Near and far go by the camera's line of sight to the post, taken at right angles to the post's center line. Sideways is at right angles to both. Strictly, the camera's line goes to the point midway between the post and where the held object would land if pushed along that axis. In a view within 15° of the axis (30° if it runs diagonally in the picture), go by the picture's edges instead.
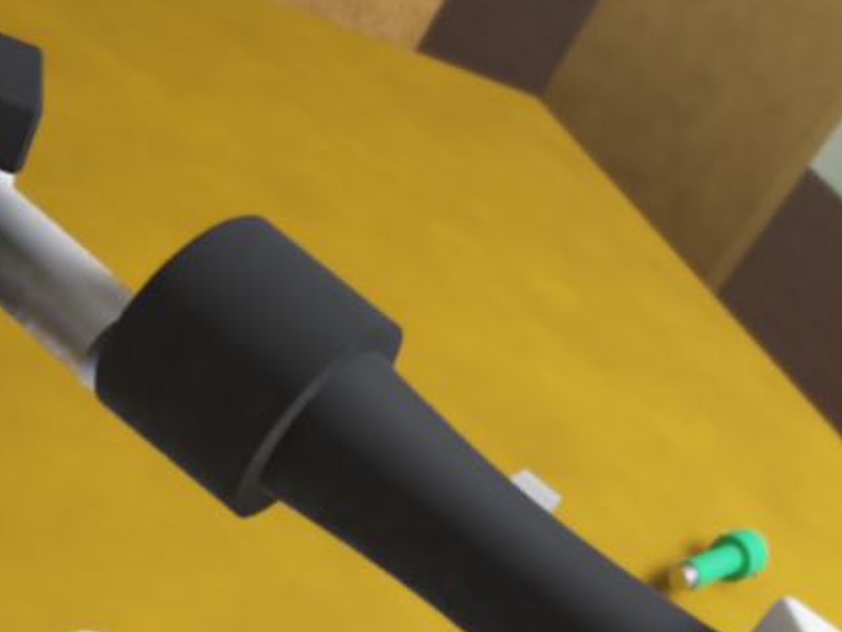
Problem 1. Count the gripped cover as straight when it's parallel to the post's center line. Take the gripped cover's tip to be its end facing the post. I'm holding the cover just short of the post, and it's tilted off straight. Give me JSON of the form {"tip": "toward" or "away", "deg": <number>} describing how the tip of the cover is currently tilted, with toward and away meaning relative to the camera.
{"tip": "toward", "deg": 13}

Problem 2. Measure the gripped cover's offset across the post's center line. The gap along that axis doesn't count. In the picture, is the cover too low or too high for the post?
It's too high in the picture.

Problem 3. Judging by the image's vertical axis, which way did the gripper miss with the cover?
Up

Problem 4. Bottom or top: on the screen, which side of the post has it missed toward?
top
